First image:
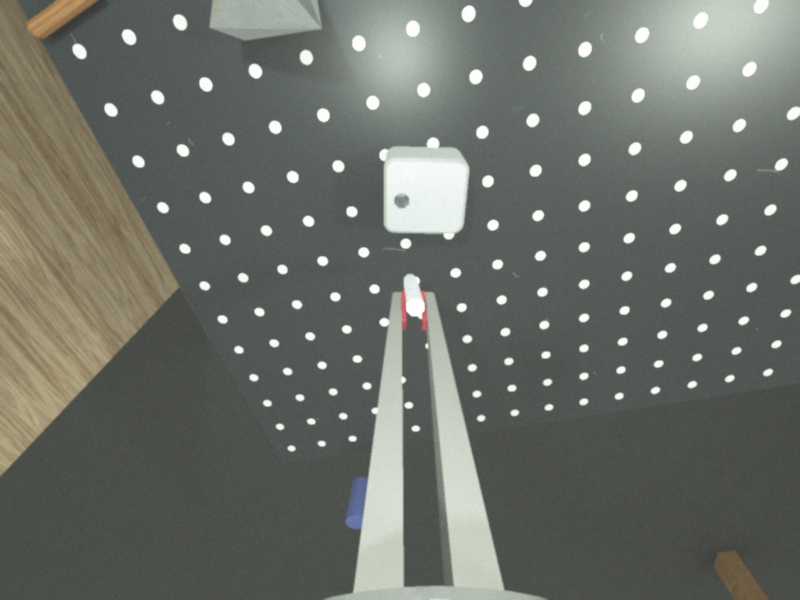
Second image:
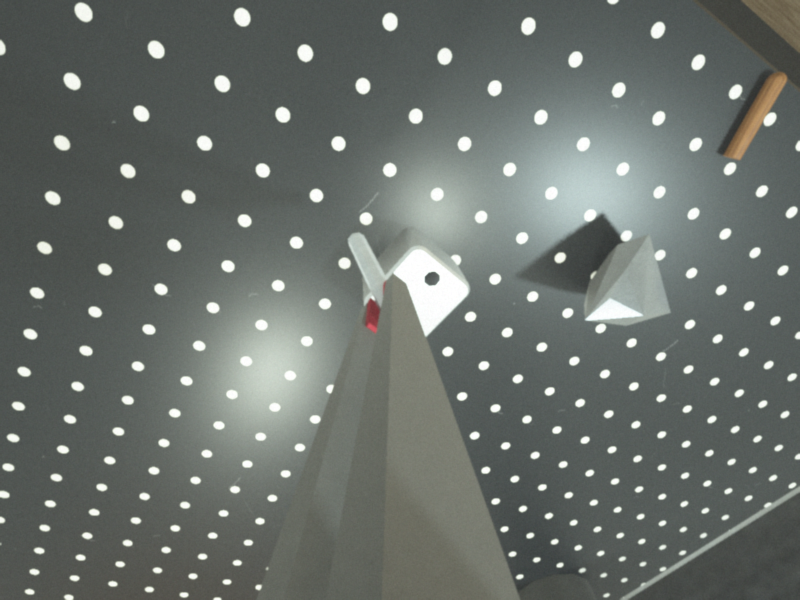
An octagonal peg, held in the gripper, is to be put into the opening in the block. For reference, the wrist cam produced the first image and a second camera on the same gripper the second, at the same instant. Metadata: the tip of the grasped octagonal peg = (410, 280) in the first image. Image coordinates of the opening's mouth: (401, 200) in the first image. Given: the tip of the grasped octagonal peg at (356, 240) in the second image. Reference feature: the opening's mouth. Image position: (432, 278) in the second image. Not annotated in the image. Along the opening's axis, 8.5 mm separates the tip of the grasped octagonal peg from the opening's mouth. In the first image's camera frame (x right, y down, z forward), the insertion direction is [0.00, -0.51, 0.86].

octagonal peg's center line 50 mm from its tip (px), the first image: (414, 300)
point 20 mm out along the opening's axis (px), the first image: (401, 213)
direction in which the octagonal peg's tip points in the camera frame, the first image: [-0.01, -0.22, 0.98]
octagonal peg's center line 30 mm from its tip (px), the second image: (375, 279)
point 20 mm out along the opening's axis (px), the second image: (439, 297)
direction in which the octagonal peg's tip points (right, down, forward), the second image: [-0.33, -0.61, 0.73]
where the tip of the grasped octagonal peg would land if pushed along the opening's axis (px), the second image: (356, 233)
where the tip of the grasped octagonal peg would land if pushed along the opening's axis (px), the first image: (409, 273)

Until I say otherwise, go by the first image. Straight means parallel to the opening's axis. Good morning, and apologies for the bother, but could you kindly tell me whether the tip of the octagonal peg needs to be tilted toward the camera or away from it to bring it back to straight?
Toward

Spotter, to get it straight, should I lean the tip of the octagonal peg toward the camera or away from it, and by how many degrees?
Toward the camera, 18.0°

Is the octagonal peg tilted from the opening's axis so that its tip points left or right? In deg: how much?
left, 1.3°

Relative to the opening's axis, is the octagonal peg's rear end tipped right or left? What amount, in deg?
right, 1.3°

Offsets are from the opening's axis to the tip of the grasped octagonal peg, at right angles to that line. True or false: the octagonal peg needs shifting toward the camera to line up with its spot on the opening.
True

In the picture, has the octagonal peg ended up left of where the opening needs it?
No

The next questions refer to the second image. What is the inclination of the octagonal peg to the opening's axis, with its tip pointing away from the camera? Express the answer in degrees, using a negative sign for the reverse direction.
-14.8

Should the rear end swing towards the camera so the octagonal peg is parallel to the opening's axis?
yes
